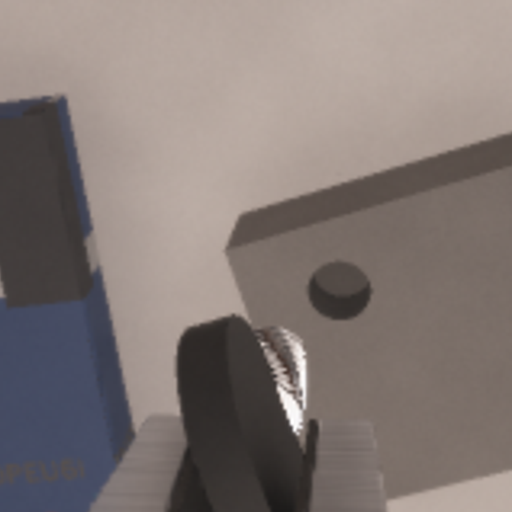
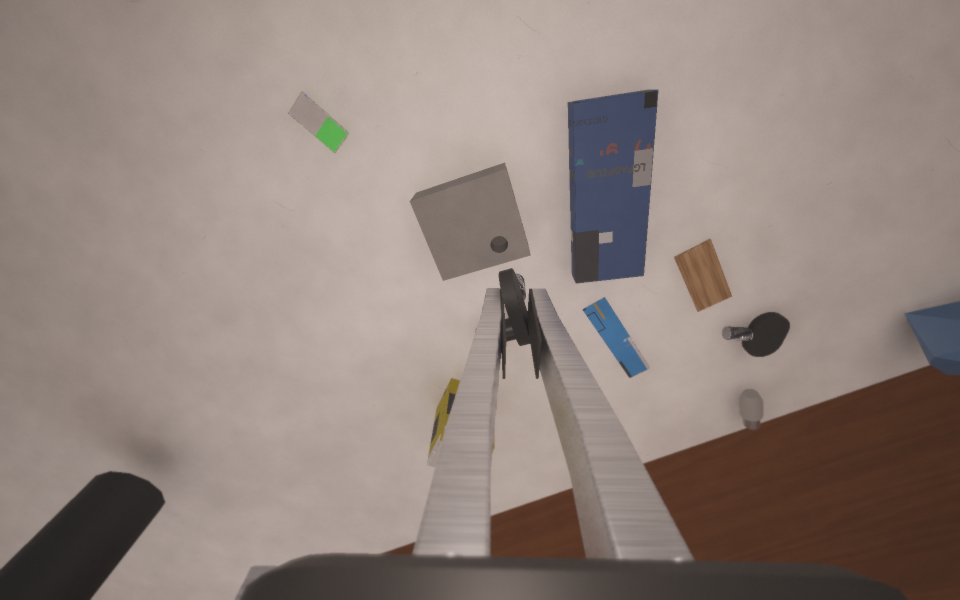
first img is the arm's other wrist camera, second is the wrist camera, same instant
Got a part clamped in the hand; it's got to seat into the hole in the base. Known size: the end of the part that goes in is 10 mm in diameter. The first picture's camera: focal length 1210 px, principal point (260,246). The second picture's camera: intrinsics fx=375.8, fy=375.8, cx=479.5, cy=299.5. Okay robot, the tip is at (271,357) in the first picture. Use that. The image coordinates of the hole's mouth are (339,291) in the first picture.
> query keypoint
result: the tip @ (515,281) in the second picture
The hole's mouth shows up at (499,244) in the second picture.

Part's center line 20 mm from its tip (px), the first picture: (261,429)
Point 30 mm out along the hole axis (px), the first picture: (330,363)
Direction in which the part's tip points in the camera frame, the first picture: [0.07, -0.35, 0.93]
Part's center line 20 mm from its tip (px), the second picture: (516,298)
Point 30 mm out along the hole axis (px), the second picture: (500,264)
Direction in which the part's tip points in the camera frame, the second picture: [0.06, -0.45, 0.89]
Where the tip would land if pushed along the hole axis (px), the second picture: (511,252)
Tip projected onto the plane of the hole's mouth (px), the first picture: (294,262)
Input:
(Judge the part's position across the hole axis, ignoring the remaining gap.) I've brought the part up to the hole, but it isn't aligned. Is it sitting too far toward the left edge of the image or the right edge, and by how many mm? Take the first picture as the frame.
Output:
The left edge, 8.3 mm
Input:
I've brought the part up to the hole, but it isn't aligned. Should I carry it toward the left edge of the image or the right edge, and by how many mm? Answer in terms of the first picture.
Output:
The right edge, 8.3 mm
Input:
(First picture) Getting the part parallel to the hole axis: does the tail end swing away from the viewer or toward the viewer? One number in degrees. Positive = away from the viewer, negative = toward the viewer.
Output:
-1.9
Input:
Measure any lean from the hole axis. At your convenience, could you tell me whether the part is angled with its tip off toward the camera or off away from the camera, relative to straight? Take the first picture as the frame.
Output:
Toward
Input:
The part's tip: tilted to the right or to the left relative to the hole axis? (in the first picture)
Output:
Left
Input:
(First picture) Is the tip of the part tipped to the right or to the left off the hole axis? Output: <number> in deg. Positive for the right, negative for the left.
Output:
-2.4
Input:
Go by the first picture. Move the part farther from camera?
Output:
Yes
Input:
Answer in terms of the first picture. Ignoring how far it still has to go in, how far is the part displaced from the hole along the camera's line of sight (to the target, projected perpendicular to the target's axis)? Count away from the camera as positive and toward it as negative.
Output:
-3.7 mm
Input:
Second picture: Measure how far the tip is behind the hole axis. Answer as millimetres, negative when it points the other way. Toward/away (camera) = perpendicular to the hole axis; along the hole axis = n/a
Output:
5.9
